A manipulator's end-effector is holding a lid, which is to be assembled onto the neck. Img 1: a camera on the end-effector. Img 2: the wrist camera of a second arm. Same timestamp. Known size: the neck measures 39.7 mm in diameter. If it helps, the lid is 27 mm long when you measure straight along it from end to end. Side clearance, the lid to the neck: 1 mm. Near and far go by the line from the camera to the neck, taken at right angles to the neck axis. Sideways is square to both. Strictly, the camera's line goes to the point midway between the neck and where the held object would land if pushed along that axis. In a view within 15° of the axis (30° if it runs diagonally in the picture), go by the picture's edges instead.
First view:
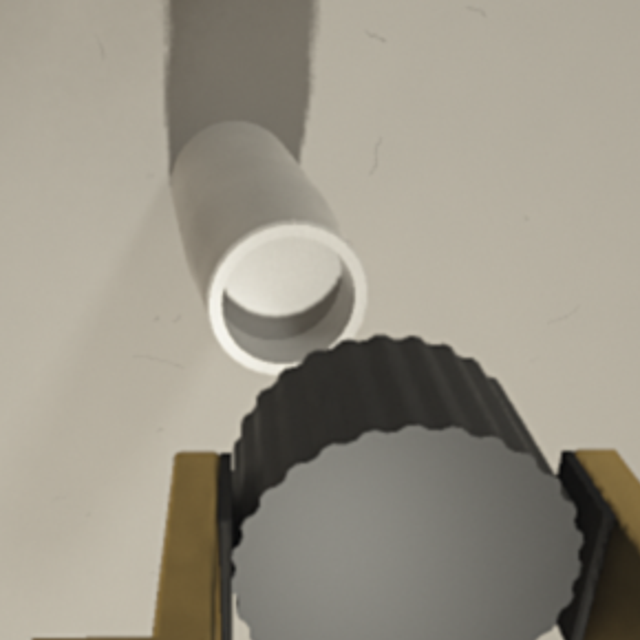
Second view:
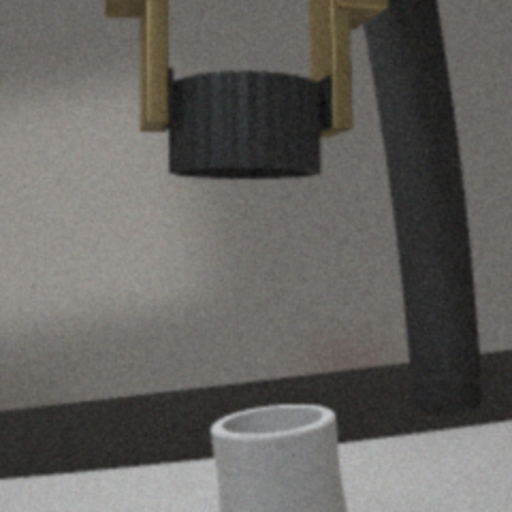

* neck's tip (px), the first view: (288,303)
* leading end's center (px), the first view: (375,467)
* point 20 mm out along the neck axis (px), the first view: (305,337)
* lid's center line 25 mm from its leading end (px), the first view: (402,567)
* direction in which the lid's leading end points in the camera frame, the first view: [-0.01, -0.50, 0.86]
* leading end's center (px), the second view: (245,173)
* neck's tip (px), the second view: (272,419)
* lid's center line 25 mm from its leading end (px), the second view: (244,92)
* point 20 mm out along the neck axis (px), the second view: (265,357)
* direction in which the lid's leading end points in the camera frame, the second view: [0.00, 0.99, 0.16]
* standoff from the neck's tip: 77.2 mm
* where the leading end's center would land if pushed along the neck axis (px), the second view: (276,422)
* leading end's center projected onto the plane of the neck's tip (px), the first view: (288,289)
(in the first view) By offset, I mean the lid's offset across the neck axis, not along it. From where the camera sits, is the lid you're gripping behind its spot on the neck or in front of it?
In front
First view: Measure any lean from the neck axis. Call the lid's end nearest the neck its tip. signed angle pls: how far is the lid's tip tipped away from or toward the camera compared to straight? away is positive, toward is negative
+4°
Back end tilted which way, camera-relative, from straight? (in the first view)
Toward the camera.
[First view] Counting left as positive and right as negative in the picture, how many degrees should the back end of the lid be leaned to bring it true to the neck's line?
-6°
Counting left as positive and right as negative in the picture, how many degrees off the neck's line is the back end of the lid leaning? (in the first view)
6°
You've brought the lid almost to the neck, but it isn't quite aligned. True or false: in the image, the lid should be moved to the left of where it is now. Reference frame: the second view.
True
